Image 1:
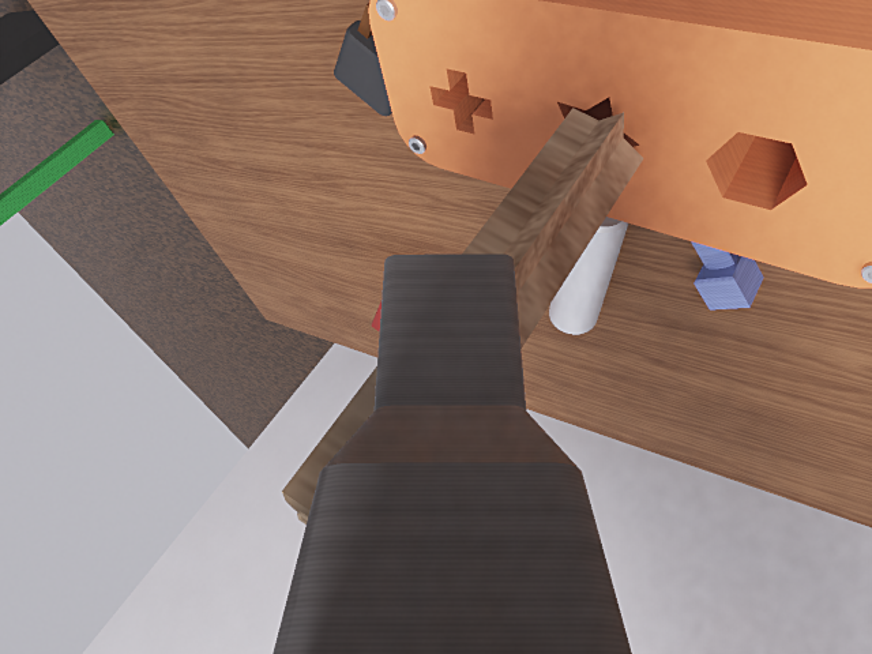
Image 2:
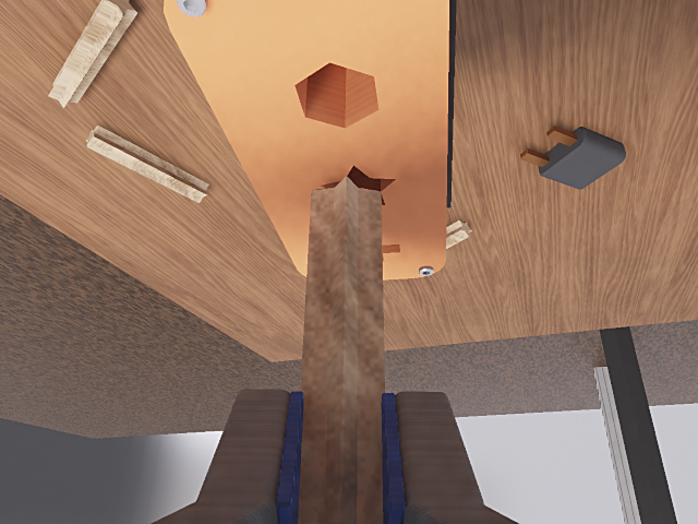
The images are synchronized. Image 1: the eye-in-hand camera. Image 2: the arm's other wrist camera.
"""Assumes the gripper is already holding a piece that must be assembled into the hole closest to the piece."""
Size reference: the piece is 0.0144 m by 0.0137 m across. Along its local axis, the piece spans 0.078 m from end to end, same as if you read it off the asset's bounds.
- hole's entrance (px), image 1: (593, 134)
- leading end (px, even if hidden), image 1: (603, 139)
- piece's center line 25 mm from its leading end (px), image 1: (534, 238)
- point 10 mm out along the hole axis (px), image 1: (568, 169)
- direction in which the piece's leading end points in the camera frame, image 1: [0.53, -0.72, 0.44]
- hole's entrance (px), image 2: (359, 189)
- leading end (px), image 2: (346, 195)
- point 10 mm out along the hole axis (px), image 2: (359, 228)
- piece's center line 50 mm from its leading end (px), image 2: (341, 443)
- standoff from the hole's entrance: 3.6 mm
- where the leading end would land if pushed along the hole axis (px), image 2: (346, 181)
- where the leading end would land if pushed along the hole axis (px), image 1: (612, 127)
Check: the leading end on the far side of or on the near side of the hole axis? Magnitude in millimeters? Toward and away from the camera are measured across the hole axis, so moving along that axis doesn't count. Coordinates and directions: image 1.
near side, 3.6 mm
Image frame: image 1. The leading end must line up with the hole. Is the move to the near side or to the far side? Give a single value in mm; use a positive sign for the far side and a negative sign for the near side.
3.6
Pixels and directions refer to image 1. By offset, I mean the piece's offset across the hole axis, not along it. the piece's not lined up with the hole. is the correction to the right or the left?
to the left
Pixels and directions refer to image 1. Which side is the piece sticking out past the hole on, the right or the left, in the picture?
right
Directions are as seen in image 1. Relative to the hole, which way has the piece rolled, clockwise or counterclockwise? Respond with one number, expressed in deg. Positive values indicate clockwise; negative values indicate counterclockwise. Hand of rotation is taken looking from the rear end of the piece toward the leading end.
10
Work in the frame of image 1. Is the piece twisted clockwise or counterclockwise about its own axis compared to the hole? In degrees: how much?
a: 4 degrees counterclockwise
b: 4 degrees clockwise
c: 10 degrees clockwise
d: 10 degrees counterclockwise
c
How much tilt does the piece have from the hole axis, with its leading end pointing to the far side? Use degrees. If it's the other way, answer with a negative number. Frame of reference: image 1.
0
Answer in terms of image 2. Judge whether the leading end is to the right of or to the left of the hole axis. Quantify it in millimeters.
left, 2.8 mm
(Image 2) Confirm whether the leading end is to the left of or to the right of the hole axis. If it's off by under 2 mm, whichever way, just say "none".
left
